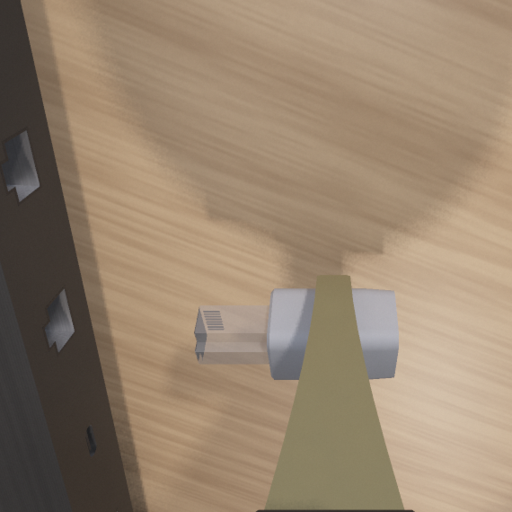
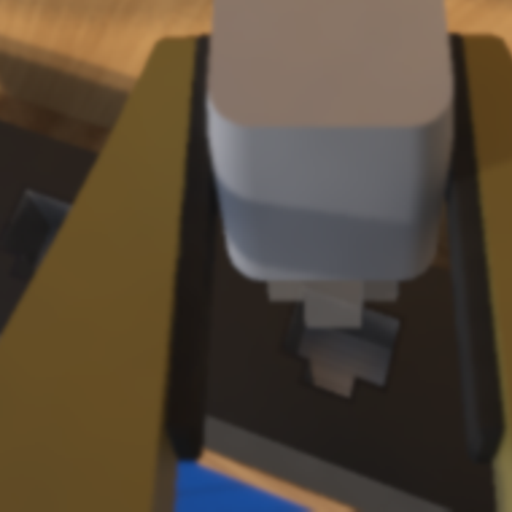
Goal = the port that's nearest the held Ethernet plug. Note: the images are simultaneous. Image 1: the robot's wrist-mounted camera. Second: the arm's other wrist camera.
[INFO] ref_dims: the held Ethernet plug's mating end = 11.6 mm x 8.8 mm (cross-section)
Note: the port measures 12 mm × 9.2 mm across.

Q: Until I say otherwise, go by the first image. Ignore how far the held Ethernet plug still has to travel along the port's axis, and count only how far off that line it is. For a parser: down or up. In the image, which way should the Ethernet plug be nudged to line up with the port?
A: up
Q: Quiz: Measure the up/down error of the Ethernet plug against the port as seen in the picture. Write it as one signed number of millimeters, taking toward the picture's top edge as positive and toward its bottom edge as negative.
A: -1 mm
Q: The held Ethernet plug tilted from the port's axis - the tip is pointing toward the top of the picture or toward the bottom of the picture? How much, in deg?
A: Down, 3.5 degrees
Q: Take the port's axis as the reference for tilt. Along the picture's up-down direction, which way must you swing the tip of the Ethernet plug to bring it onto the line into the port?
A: Upward
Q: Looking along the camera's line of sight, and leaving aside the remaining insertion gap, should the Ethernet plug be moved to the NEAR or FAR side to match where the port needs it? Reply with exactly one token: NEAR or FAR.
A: FAR
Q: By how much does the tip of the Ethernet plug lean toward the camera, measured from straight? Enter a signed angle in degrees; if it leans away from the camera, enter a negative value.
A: 3.8°
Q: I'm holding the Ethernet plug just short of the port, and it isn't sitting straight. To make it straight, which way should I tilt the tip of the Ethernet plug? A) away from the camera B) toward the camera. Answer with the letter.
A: A
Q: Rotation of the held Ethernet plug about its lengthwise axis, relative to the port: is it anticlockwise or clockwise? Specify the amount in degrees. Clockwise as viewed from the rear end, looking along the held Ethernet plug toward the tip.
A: Anticlockwise, 18.3 degrees
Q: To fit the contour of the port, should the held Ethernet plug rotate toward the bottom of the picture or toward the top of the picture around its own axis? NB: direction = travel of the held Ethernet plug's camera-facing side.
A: Up
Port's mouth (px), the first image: [61, 320]
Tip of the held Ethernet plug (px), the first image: [200, 334]
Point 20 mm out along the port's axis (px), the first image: [150, 326]
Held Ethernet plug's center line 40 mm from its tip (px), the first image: [389, 334]
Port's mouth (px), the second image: [341, 334]
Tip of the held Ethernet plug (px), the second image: [332, 264]
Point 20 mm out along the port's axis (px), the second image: [336, 285]
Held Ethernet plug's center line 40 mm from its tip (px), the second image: [329, 39]
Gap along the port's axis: 31 mm
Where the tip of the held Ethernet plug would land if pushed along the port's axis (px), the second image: [340, 346]
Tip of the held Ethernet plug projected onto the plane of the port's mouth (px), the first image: [58, 325]
